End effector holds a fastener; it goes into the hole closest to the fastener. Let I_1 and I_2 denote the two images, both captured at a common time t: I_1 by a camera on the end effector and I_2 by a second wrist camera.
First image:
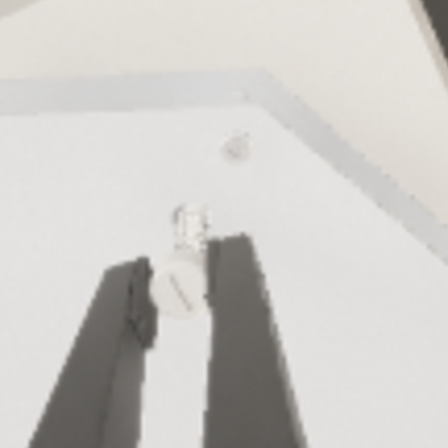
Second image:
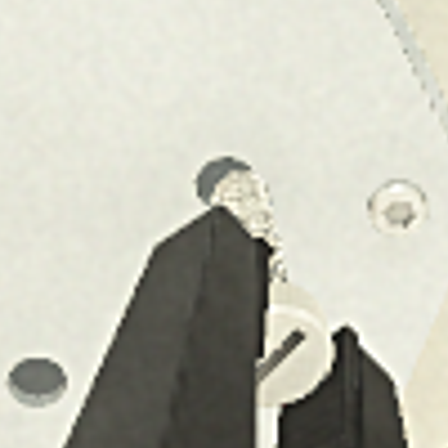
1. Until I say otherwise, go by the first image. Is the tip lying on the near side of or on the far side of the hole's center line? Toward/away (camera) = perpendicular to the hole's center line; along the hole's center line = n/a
near side
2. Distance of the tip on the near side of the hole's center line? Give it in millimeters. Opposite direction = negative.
1.1
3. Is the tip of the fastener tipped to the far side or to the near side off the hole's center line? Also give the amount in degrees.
2° to the far side
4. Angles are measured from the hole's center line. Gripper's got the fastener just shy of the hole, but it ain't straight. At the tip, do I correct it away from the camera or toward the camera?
Toward
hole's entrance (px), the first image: [187, 219]
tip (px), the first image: [195, 215]
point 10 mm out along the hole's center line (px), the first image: [181, 247]
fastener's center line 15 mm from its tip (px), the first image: [188, 255]
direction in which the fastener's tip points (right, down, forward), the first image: [0.03, -0.42, 0.91]
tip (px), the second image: [240, 194]
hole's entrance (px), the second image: [226, 184]
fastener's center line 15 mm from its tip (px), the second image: [258, 280]
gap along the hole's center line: 0.3 mm
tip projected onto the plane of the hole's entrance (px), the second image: [240, 193]
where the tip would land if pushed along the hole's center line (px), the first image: [195, 215]
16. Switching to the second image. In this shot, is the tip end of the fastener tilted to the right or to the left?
It's tilted to the left.
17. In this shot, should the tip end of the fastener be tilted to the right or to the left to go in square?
It should be tilted to the right.
